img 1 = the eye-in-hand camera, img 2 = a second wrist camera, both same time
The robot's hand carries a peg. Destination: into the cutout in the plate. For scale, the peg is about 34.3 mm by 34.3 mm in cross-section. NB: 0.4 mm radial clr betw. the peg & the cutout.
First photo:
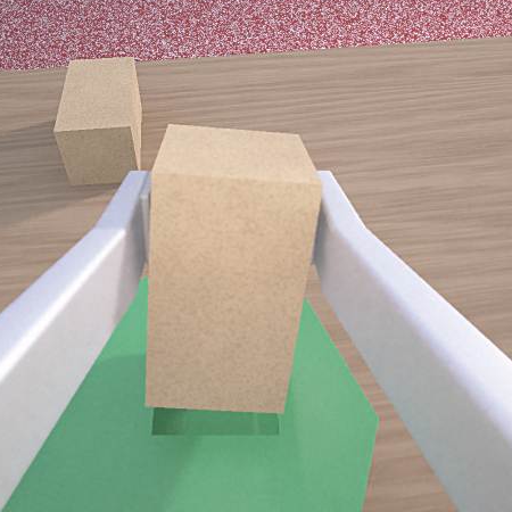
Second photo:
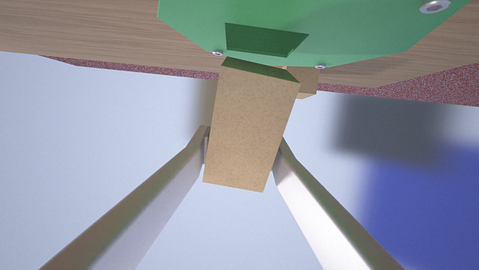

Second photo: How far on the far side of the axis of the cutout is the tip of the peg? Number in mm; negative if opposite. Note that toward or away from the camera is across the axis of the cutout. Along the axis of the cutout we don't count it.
-1.9
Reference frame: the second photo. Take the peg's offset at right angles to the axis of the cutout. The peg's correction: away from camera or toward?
Away from the camera.
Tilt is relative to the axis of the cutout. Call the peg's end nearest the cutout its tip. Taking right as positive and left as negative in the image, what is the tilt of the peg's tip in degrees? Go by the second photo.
7°
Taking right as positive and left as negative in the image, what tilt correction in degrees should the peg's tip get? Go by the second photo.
-7°
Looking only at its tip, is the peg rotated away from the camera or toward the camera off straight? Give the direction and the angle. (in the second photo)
Toward the camera, 21°
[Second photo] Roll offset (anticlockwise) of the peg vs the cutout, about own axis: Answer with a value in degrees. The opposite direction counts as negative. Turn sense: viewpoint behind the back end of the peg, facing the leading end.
0
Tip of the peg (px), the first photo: (215,360)
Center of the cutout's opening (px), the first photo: (216,372)
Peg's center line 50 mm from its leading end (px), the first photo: (231,198)
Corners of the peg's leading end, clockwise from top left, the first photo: (160,317), (270,323), (283,413), (145,406)
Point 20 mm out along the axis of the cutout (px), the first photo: (214,340)
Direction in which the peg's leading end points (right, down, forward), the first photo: [-0.09, 0.92, 0.39]
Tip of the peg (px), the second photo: (258,67)
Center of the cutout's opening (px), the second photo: (261,43)
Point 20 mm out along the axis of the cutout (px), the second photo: (256,84)
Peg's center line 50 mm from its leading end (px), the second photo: (238,152)
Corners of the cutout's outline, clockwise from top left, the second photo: (224,22), (310,34), (286,57), (226,49)
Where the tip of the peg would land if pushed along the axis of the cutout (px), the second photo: (261,41)
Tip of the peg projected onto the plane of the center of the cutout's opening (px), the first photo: (216,379)
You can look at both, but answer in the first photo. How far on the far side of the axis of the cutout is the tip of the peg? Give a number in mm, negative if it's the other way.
-1.9
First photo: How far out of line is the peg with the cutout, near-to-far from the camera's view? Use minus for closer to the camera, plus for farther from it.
-1.9 mm
